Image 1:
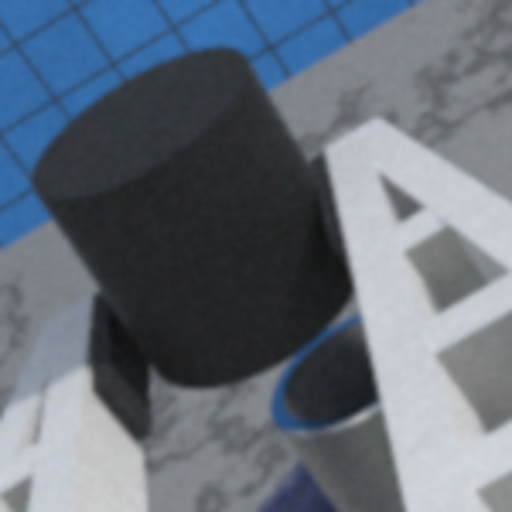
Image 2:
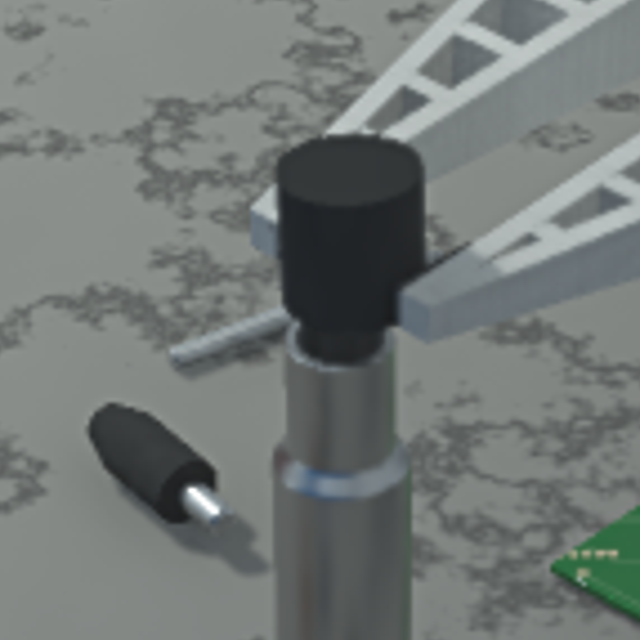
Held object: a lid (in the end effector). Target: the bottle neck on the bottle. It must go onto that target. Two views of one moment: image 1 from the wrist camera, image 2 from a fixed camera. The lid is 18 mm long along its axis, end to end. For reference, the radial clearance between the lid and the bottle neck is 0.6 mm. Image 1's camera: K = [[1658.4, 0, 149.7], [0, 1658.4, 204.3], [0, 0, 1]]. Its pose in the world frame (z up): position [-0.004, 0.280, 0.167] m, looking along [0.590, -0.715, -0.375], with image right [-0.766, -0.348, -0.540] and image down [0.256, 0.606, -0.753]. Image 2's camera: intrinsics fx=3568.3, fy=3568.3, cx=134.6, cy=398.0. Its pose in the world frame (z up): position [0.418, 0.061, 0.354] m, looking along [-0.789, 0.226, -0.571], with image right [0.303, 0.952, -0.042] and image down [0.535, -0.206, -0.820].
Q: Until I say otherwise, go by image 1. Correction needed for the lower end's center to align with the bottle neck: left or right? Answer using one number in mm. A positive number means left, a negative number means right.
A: -3.1
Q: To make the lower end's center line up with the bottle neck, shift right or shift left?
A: Right
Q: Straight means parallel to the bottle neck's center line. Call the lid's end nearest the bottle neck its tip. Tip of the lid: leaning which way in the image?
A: Left
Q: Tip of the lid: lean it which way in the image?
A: Right
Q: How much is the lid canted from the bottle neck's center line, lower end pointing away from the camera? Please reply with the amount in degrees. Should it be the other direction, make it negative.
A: +1.0
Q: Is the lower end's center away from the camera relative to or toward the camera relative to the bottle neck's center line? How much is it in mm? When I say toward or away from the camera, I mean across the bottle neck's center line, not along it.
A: Away, 1.4 mm
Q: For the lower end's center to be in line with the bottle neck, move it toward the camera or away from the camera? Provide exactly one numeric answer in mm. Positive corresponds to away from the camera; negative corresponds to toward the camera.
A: -1.4
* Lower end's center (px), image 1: (257, 310)
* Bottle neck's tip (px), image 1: (346, 368)
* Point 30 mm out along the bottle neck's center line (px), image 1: (137, 66)
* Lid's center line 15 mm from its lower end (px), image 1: (161, 158)
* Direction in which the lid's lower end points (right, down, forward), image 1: [0.50, 0.77, 0.39]
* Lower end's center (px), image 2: (354, 297)
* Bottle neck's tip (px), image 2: (340, 337)
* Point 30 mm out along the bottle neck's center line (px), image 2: (337, 133)
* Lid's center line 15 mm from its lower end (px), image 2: (350, 193)
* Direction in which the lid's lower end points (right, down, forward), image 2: [0.07, 0.84, 0.54]
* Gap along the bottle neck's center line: 7.9 mm
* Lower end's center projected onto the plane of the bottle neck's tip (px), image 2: (355, 349)
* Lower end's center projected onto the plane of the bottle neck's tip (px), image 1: (309, 383)
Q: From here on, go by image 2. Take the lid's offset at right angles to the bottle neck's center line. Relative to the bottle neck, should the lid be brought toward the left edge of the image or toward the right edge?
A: It should be brought toward the left edge.
